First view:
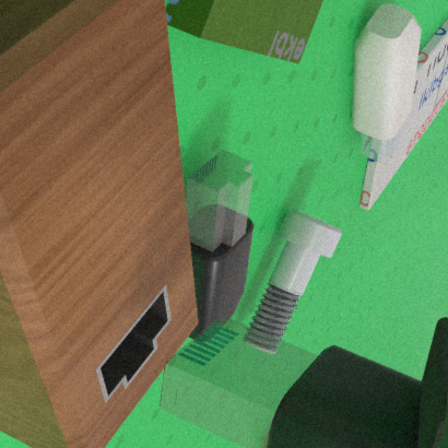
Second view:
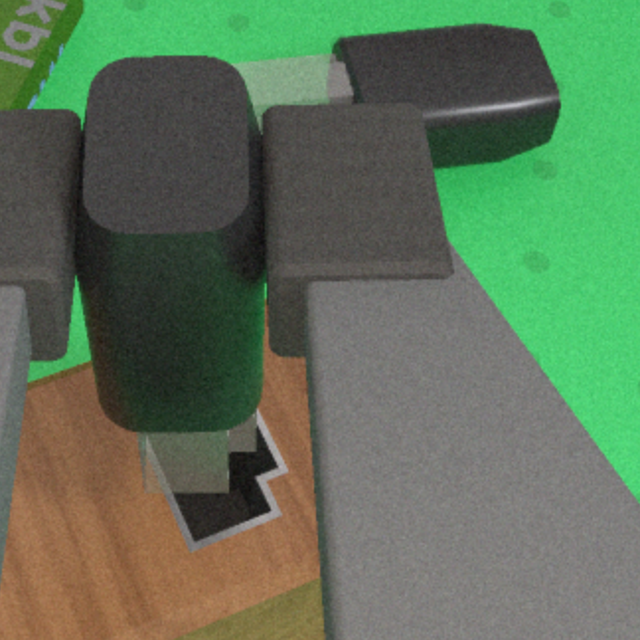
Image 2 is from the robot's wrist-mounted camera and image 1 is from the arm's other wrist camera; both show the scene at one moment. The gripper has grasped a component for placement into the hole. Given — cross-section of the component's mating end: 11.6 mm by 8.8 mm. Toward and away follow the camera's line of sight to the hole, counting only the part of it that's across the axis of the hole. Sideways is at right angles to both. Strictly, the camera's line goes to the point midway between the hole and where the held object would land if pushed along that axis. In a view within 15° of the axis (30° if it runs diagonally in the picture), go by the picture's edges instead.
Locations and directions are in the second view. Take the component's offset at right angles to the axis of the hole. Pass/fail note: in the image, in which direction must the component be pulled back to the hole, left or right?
Right

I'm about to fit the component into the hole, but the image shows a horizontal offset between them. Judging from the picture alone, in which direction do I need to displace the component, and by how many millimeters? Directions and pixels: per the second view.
Right, 1.8 mm.

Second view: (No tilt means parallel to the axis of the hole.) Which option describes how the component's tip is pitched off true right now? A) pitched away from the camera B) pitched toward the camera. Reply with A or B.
A

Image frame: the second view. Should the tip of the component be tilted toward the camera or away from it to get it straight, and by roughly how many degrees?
Toward the camera, 2°

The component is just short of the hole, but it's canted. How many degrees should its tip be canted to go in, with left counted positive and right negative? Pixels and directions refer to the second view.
+4°

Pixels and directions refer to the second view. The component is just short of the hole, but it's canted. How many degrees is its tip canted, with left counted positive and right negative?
-4°

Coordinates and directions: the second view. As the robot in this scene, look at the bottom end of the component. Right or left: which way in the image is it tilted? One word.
right

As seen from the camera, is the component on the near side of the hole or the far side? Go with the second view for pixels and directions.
near

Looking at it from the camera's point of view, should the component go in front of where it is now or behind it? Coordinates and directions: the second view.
behind

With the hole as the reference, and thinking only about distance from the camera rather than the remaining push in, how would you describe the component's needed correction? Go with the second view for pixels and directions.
Further from the camera

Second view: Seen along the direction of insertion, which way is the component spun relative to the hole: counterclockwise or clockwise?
It's spun clockwise.

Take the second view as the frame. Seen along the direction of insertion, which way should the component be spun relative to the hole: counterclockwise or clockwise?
It should be spun counterclockwise.

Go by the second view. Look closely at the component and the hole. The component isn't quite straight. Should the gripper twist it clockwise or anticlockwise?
anticlockwise
